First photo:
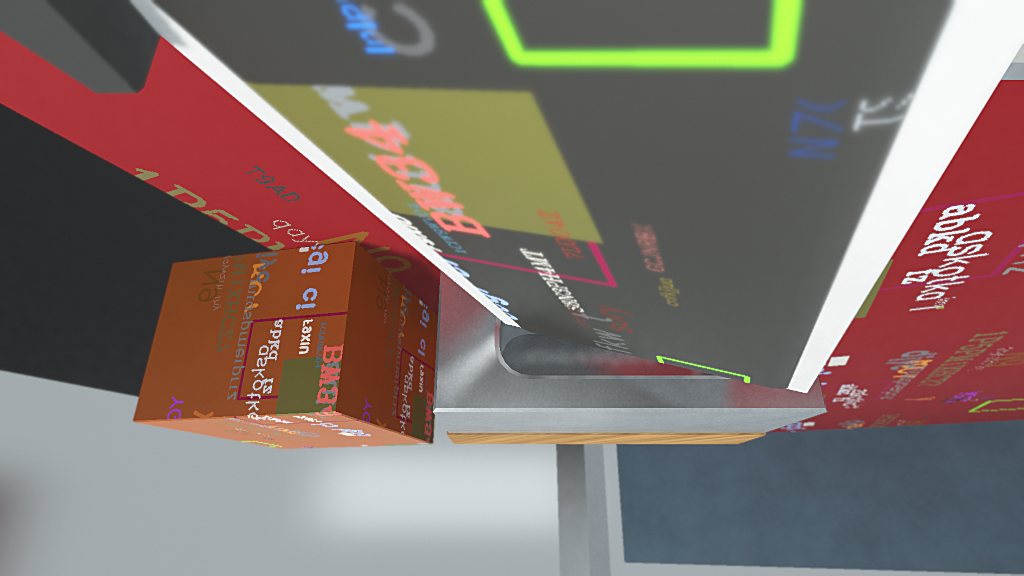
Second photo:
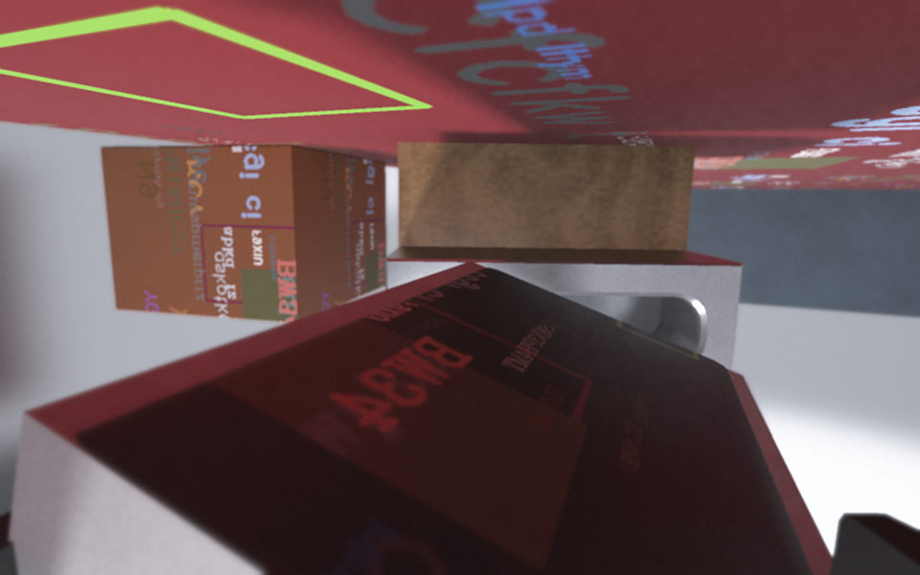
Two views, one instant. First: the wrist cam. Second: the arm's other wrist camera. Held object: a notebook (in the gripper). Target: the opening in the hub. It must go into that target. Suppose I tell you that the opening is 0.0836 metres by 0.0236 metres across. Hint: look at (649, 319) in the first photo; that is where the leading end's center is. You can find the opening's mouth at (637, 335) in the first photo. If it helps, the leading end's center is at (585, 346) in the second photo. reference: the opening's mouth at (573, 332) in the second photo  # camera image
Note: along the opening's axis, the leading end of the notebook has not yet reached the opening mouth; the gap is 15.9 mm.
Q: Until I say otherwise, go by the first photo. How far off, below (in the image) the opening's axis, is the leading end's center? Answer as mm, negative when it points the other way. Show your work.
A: Leading end at (649, 319), opening at (637, 335)
Gap along the axis ≈ 15.9 mm
Pushed straight in, it lands at (637, 336)
Its miss has a component of 0.7 px down in the image
Scale that way ≈ 3.18 px/mm
Offset = 0.7 / 3.18 = 0.2 mm
So: +0.2
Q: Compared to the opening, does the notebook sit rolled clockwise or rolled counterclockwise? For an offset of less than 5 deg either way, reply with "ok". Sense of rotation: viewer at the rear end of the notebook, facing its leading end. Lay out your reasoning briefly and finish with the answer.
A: Across its leading end, its midline runs from (517, 292) to (816, 352)
Matched to the opening, that would run from (510, 334) to (815, 300)
So it's rolled about 19° clockwise
So: clockwise
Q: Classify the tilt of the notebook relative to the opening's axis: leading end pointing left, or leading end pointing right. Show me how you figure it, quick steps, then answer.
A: Leading end at (649, 319)
50 mm back along its center line: (617, 241)
If it were straight, that would be at (709, 233)
The difference has a component of 88.7 px left
At about 5.14 px/mm, that's 88.7 / 5.14 = 17.3 mm
Its rear end leans asin(17.3 / 50) = 20° that way, so its leading end points right
So: right
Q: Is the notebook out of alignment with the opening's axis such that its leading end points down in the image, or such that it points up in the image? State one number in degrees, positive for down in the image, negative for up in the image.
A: 0
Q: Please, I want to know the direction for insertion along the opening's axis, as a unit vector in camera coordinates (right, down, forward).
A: [0.00, 0.38, 0.92]
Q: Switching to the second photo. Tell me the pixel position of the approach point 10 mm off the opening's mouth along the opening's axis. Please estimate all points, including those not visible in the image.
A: (580, 340)
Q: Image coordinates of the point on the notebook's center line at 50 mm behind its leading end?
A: (554, 410)
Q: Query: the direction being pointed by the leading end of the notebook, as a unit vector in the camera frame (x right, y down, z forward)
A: [0.34, -0.16, 0.93]
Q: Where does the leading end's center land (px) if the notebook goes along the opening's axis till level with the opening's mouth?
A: (573, 332)
